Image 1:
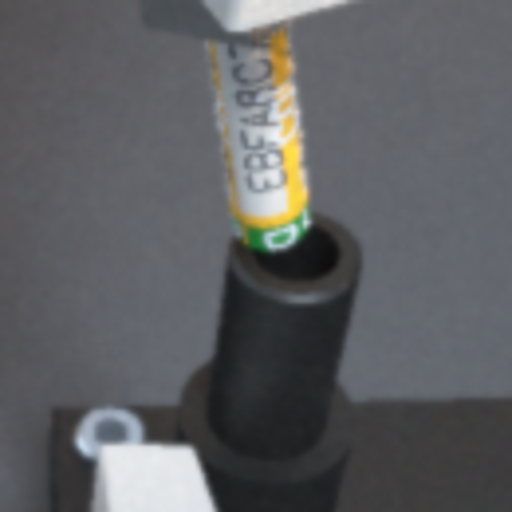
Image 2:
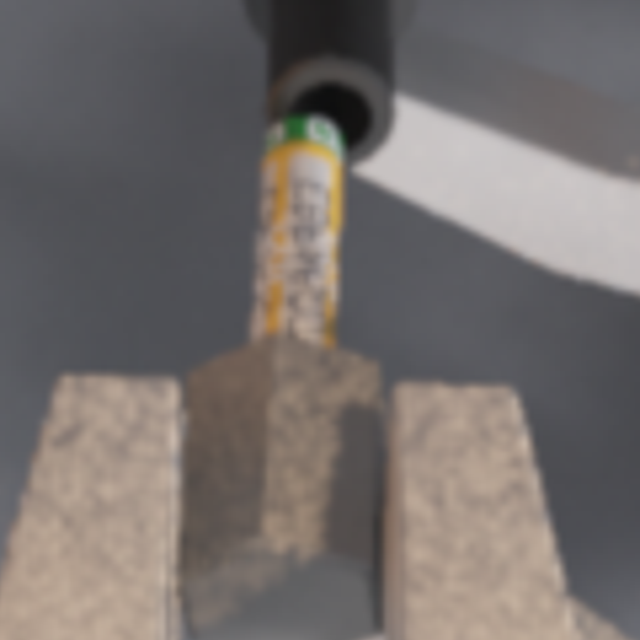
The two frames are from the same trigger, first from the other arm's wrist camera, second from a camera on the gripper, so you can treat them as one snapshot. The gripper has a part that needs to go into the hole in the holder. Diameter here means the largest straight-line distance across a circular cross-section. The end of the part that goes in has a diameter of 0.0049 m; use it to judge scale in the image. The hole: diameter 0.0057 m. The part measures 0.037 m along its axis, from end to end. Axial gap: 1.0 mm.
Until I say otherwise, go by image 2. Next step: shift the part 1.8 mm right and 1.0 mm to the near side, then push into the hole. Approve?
No. Swing the part's back end 12° to the near side, pivoting on its tip. Then make that move, and guide it straight in.
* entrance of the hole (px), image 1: (296, 250)
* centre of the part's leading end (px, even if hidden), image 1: (271, 226)
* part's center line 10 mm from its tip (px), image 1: (257, 120)
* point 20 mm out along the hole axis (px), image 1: (341, 4)
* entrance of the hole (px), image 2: (330, 118)
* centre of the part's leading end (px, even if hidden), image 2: (303, 139)
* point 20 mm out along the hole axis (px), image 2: (330, 299)
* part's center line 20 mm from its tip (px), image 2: (291, 374)
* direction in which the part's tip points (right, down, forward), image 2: [0.04, -0.75, 0.66]
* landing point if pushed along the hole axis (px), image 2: (303, 130)
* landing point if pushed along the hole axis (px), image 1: (269, 237)
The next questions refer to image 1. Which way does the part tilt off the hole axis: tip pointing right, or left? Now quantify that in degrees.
right, 11°
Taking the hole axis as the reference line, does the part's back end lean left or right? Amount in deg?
left, 11°
